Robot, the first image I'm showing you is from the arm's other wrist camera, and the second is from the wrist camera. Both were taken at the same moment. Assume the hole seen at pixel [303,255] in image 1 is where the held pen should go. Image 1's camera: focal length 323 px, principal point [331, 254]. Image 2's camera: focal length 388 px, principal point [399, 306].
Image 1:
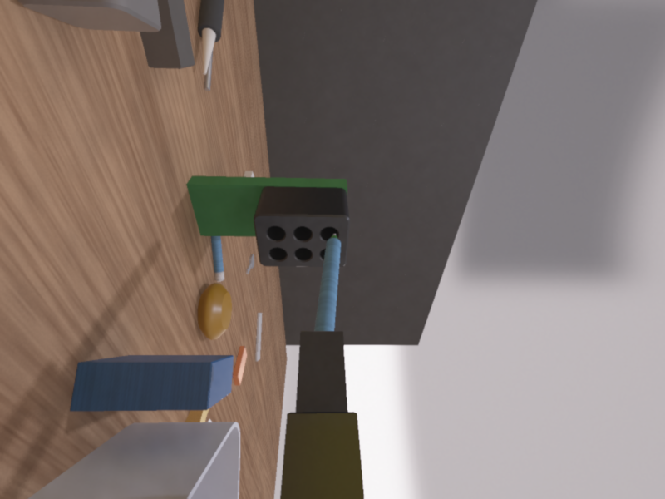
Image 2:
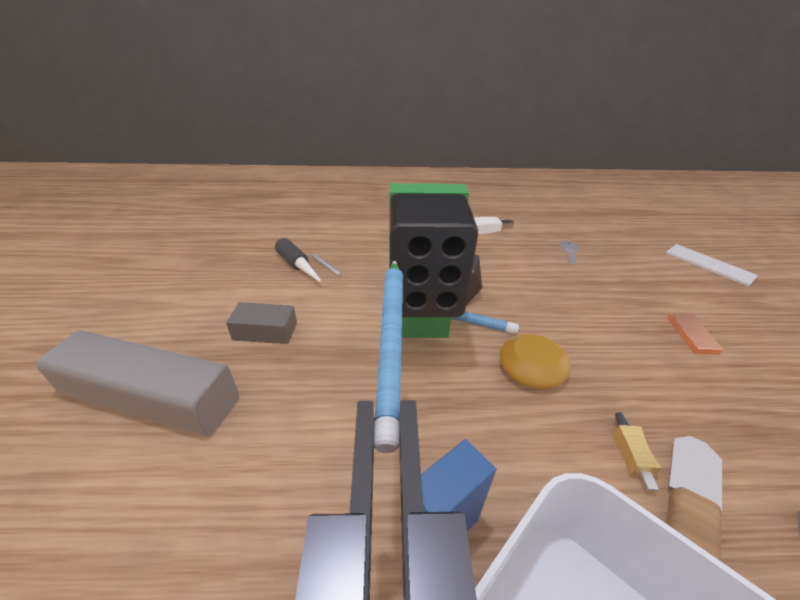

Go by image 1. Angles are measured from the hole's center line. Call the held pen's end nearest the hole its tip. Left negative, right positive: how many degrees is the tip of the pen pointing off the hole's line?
5.3°
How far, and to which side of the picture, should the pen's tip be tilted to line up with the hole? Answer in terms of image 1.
5.3° to the left
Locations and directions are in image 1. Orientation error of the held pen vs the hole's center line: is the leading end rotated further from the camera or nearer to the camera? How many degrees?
2.4 deg further
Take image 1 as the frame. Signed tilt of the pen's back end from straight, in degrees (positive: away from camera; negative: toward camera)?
-2.4°
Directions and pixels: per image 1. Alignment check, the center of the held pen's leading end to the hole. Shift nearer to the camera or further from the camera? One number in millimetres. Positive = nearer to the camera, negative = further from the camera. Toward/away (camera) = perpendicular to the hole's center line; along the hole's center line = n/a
-34.9
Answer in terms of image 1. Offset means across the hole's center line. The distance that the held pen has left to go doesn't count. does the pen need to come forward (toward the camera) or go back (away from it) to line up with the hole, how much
back, 34.9 mm
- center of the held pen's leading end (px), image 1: [334, 234]
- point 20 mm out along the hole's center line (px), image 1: [302, 272]
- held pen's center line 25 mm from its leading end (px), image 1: [332, 256]
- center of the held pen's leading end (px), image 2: [394, 261]
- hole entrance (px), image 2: [450, 275]
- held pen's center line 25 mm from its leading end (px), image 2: [393, 293]
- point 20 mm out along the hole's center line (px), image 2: [454, 295]
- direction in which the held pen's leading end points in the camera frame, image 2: [0.02, -0.70, 0.71]
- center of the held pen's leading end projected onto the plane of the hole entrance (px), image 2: [393, 243]
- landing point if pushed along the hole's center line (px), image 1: [333, 218]
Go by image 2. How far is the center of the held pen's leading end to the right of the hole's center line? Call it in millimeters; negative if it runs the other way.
-30.5
